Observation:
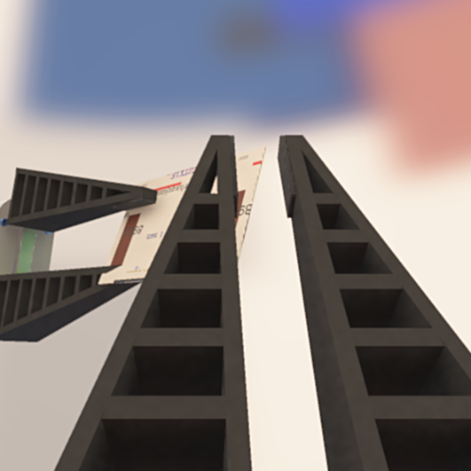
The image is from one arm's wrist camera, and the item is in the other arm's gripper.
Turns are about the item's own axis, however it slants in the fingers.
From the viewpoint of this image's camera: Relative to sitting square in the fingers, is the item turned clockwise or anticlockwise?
clockwise
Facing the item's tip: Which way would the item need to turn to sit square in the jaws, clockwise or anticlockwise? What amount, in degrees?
anticlockwise, 17 degrees
